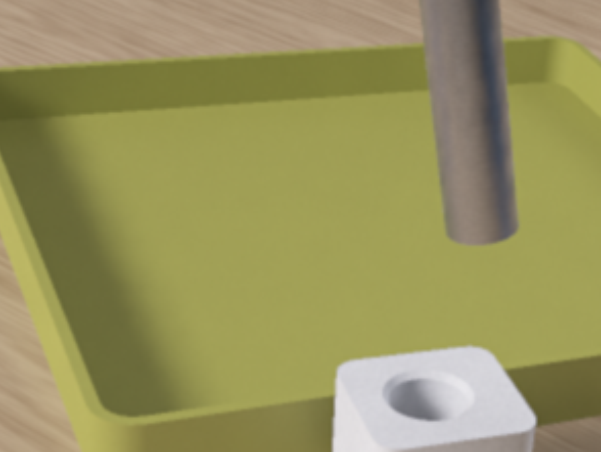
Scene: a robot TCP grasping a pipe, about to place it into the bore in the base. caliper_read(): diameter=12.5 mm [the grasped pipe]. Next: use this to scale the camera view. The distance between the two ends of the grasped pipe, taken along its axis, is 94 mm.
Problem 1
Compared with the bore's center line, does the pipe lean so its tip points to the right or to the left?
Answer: right
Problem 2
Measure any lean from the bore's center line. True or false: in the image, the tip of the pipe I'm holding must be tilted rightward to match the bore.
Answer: False
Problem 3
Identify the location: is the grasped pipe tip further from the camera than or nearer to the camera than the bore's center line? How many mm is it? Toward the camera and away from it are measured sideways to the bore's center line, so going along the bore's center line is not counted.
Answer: 1 mm further
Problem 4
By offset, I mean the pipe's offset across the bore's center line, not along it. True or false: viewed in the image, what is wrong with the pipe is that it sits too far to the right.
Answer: True
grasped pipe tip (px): [482, 228]
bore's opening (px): [428, 394]
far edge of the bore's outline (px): [430, 373]
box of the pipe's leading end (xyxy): [445, 211, 518, 245]
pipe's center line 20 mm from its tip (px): [471, 117]
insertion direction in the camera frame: [-0.12, 0.83, 0.55]
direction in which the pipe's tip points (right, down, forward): [0.07, 0.84, 0.54]
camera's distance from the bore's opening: 28.6 cm
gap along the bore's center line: 34 mm
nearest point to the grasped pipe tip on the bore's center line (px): [443, 226]
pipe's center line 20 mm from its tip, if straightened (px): [493, 118]
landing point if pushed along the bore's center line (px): [464, 396]
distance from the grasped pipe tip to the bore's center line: 7 mm
